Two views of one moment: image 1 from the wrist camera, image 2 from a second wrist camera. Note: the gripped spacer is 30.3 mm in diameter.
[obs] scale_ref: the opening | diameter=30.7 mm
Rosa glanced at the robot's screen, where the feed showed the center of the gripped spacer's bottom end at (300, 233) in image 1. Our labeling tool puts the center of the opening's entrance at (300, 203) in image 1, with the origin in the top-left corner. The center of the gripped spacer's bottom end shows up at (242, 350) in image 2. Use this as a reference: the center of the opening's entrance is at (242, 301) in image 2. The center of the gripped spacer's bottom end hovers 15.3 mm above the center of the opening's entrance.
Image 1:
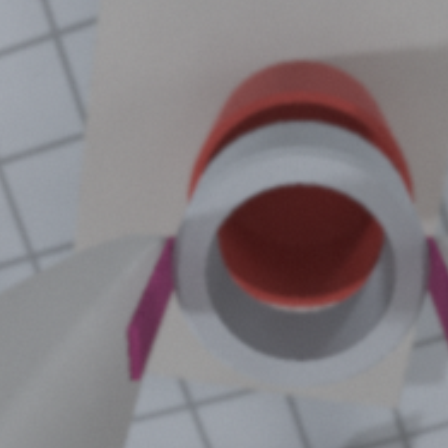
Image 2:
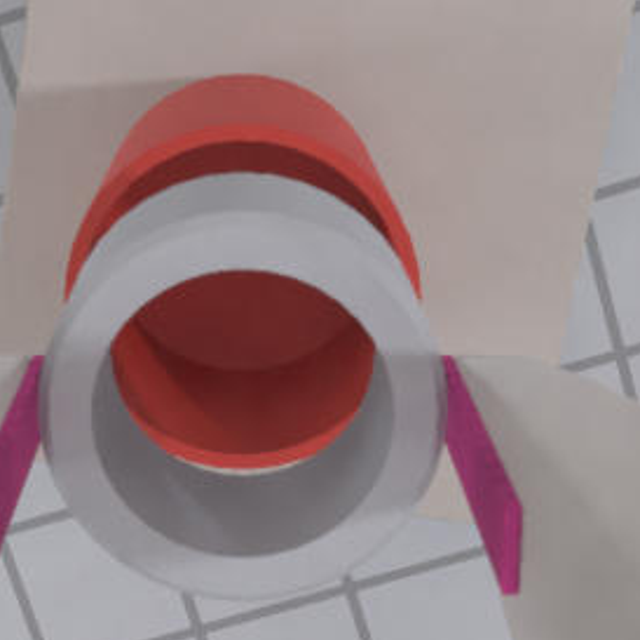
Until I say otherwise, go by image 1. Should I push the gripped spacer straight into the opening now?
Yes. It's lined up and straight, so slide it straight in.
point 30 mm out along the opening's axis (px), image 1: (300, 271)
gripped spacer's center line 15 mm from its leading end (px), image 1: (300, 271)
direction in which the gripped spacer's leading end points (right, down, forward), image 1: [0.00, -0.22, 0.97]
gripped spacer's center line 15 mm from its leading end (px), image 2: (242, 411)
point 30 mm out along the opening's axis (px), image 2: (242, 409)
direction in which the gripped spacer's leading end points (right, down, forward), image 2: [0.00, -0.22, 0.97]
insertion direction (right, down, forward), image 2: [0.00, -0.22, 0.97]
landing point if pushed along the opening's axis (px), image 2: (242, 301)
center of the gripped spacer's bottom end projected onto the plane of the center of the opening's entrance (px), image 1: (300, 203)
